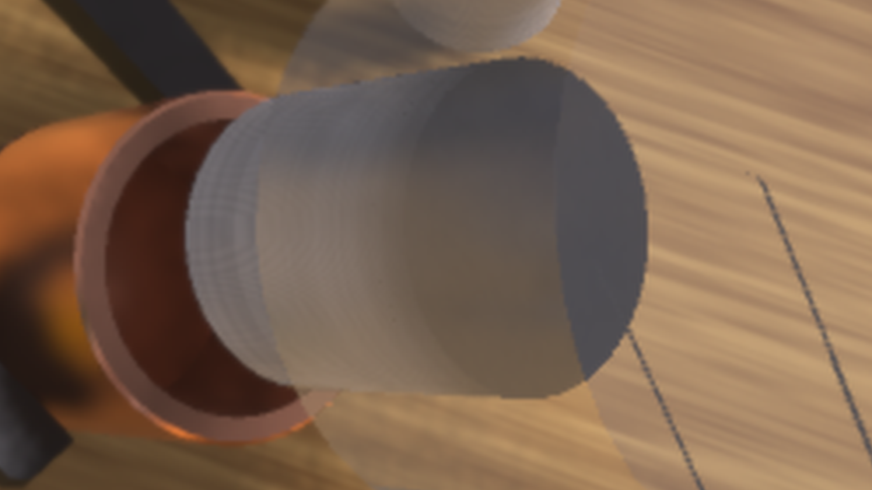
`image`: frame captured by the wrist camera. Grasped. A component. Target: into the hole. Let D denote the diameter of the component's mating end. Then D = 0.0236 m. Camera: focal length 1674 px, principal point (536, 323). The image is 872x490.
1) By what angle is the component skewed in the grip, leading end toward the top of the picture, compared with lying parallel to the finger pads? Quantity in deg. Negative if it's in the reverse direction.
0
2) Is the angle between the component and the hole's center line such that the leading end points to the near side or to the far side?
Near side
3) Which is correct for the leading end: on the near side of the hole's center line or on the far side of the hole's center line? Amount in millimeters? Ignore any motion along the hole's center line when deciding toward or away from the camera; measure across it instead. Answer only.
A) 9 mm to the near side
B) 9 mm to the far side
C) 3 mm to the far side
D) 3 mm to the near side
C
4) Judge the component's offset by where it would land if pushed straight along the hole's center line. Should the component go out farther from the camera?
No
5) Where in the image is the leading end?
(306, 241)
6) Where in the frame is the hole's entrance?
(241, 268)
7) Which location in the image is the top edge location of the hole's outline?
(231, 118)
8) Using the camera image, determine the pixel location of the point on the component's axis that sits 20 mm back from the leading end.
(474, 232)
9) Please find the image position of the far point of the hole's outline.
(362, 260)
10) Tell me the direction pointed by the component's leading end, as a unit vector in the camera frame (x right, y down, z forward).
[-0.70, 0.00, 0.72]
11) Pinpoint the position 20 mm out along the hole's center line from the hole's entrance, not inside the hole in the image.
(389, 260)
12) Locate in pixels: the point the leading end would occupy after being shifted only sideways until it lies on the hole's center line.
(275, 266)
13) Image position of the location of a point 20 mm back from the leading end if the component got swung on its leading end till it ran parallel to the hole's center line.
(464, 230)
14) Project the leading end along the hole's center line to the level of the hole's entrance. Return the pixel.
(272, 244)
